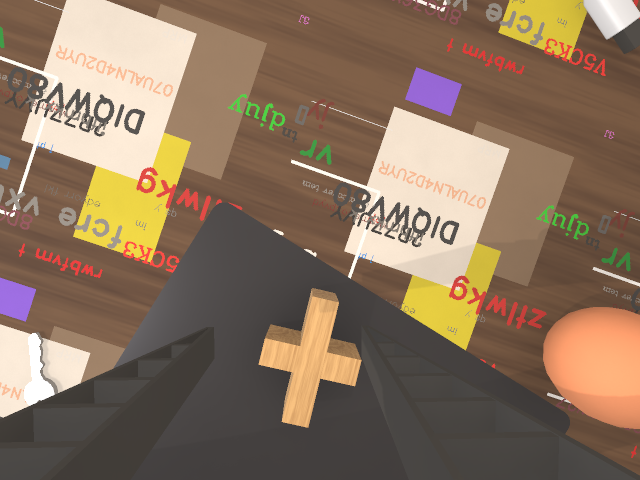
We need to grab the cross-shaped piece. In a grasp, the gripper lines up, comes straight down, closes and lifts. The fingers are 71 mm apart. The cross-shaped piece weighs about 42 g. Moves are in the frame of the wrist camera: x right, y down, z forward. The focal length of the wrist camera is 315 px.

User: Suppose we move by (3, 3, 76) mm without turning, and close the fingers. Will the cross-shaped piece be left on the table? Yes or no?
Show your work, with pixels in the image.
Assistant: Open fingertips: (253, 312) and (351, 311)
Their height above the table: 5 mm
Way in: clear.
The fingers overlap it by 25 mm from their tips.
Width at the pads: 17 mm
Once gripped, the pads press on it head-on.
Weight: about 42 g
Center of mass: (310, 353), 27 mm horizontally from the middle of where it's gripped
The pads can hold that.
Answer: No
